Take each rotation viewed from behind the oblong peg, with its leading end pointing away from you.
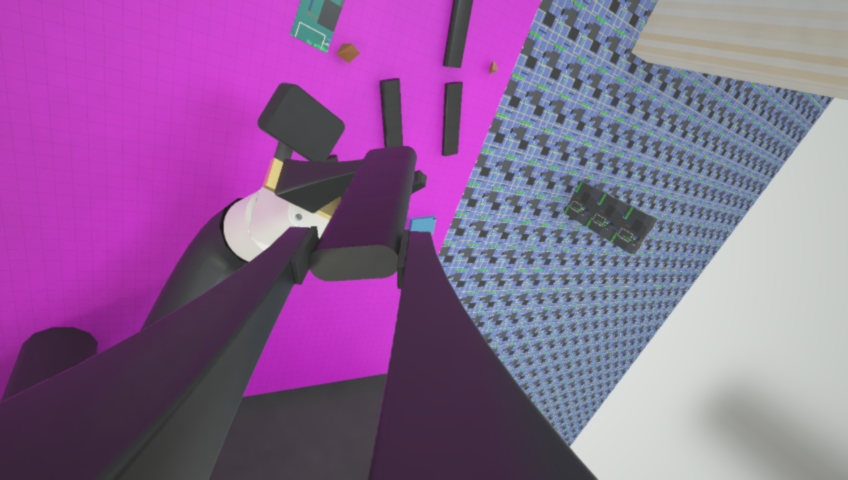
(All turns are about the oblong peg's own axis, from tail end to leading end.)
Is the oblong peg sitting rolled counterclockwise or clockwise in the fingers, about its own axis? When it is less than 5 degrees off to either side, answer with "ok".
Counterclockwise
